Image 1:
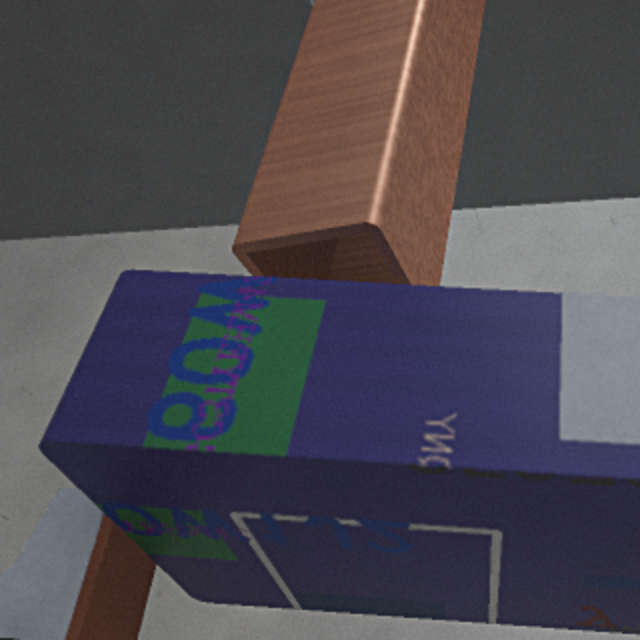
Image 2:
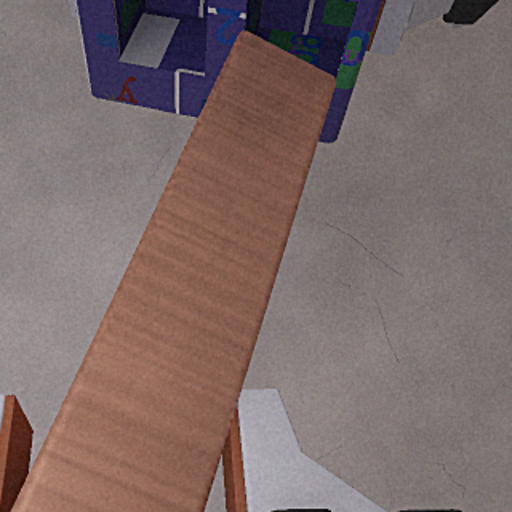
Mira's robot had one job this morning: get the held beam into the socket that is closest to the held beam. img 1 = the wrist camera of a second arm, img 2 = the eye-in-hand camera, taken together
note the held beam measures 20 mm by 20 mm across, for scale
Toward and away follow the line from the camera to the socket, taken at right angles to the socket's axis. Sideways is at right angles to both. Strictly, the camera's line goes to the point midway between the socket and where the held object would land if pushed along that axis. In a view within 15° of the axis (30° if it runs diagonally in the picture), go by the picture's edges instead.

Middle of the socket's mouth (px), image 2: [292, 46]
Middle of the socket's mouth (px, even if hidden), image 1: [298, 371]
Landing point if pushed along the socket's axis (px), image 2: [282, 51]
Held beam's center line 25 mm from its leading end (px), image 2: [232, 185]
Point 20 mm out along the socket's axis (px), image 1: [330, 252]
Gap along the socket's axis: 14.7 mm
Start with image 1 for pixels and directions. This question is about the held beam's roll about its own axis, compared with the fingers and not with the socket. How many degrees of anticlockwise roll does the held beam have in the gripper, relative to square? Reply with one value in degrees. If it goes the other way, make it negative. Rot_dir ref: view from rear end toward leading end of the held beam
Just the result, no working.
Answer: -17
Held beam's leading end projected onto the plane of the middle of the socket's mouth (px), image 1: [315, 380]
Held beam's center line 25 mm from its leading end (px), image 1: [370, 155]
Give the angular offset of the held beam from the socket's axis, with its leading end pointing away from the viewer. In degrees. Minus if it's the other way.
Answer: 5
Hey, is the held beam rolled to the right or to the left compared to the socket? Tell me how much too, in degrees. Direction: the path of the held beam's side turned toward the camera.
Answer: 16° left
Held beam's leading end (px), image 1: [338, 290]
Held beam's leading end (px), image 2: [266, 100]
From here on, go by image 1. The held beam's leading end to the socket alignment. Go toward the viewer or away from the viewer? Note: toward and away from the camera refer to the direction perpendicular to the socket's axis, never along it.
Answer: Toward
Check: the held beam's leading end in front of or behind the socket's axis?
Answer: Behind
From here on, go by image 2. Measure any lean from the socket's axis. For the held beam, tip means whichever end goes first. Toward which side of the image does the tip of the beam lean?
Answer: Right
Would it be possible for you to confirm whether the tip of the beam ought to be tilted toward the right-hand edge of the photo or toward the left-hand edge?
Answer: It ought to be tilted toward the left-hand edge.
